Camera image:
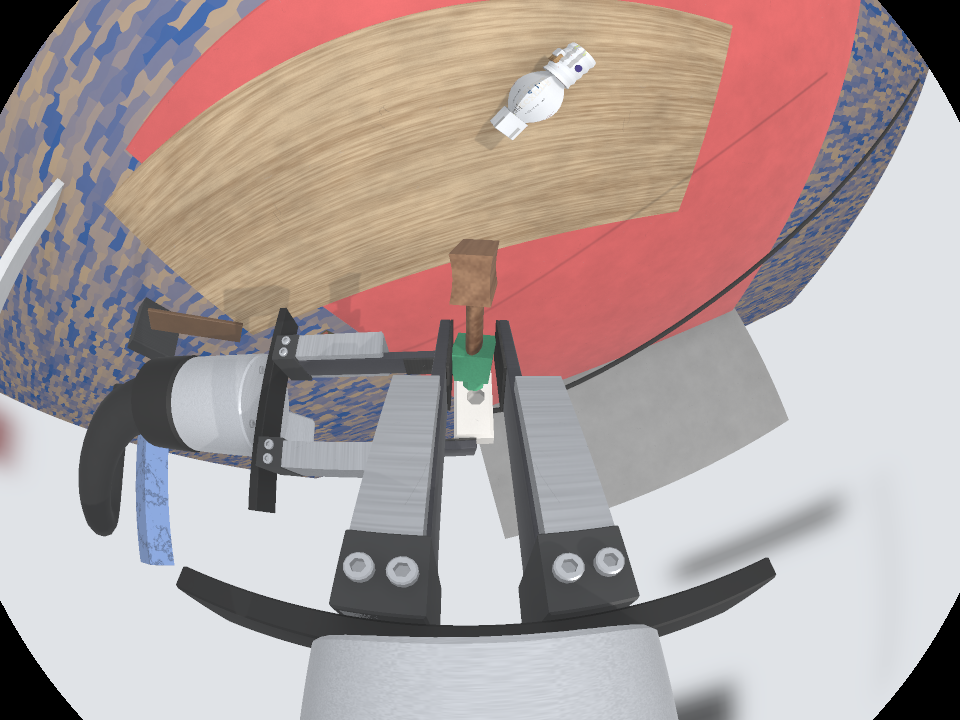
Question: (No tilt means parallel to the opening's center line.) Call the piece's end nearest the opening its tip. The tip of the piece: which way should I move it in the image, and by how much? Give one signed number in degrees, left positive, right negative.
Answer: -4°
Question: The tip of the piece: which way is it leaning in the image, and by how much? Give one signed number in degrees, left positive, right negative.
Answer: 4°
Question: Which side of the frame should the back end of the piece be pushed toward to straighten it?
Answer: Left
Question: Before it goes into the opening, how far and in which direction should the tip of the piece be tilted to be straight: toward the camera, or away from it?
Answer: 31° away from the camera
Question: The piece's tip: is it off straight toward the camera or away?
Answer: Toward, by 31°.
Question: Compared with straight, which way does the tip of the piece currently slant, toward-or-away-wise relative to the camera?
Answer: Toward the camera
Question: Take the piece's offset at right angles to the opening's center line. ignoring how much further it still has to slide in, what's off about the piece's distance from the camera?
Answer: it's too close
